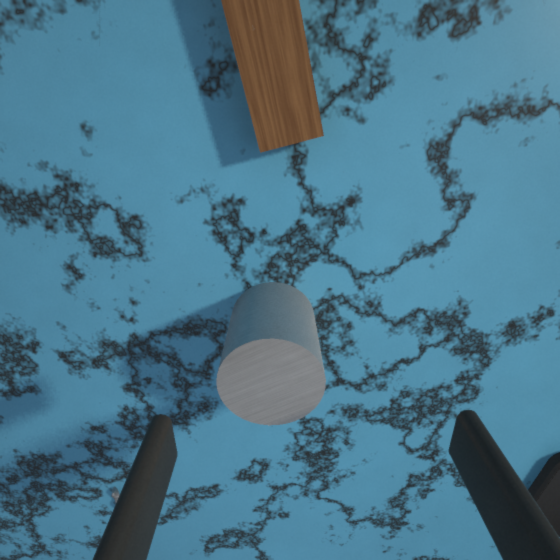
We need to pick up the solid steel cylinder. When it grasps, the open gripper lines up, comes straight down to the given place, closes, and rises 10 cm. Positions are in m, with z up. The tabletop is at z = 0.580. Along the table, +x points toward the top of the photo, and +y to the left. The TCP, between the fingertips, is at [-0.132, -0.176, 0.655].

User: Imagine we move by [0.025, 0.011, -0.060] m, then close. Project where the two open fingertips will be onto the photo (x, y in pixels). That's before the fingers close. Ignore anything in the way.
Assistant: [178, 291] and [380, 288]

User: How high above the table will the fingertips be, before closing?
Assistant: 0.014 m

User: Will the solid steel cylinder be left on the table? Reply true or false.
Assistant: true

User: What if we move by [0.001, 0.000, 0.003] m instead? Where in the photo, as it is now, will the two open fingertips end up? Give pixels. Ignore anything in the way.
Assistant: [173, 439] and [454, 435]

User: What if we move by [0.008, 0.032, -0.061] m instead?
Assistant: [141, 323] and [334, 320]

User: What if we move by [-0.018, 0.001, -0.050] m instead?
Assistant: [205, 379] and [397, 376]

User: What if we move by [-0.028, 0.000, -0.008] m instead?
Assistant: [189, 469] and [427, 466]

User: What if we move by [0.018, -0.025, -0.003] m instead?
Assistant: [245, 387] and [530, 383]

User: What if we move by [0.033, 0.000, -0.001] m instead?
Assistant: [163, 354] and [470, 349]

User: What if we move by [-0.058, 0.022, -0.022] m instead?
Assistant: [156, 488] and [359, 485]

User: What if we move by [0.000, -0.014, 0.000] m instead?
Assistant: [216, 434] and [490, 430]
